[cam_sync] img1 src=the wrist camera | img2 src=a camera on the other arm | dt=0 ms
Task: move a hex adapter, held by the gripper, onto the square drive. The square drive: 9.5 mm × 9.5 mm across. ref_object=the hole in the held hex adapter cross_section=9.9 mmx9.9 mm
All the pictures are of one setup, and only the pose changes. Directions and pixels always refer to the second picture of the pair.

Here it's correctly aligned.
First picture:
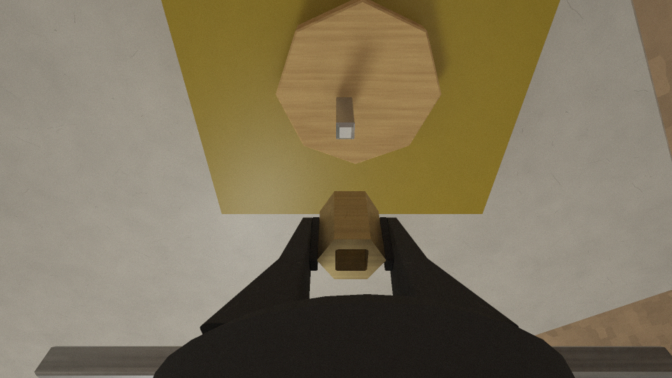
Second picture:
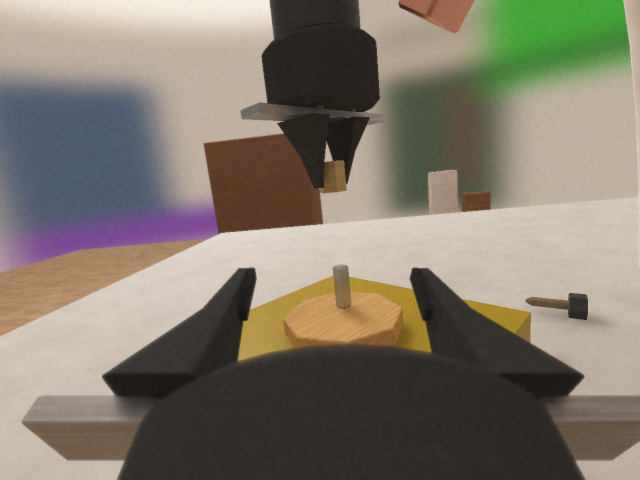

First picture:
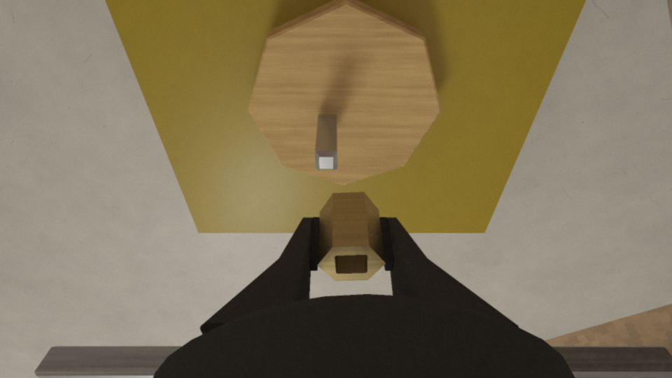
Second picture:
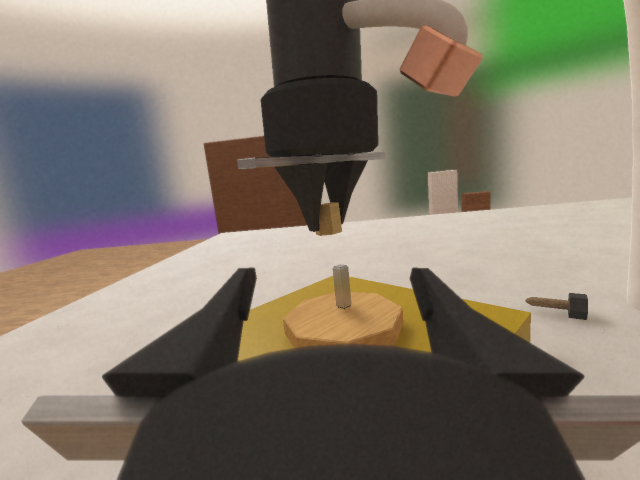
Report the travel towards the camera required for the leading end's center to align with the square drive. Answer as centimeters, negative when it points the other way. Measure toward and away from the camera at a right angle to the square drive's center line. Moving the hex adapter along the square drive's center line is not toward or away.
-0.61
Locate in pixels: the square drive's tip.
(340, 265)
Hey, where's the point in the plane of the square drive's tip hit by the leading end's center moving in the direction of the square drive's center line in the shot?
(332, 268)

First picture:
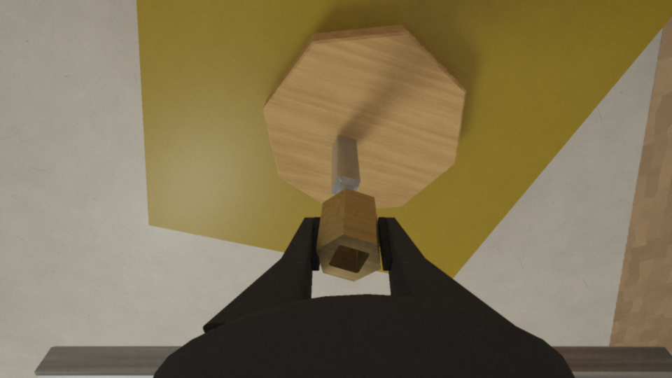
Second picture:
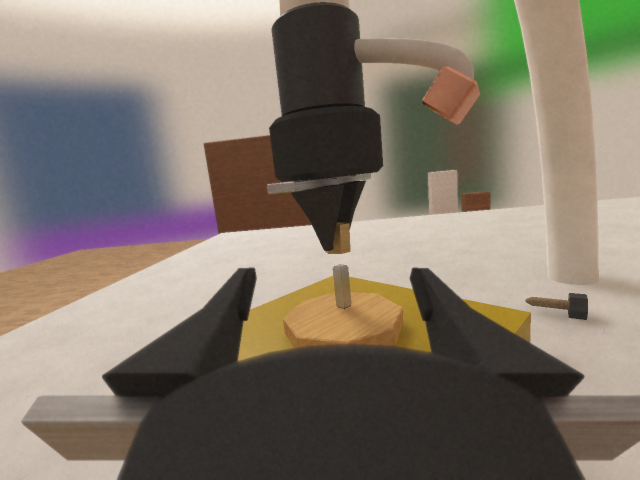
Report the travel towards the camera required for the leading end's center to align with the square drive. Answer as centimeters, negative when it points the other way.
-0.11
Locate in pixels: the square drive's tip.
(340, 265)
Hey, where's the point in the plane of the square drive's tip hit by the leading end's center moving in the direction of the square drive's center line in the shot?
(339, 265)
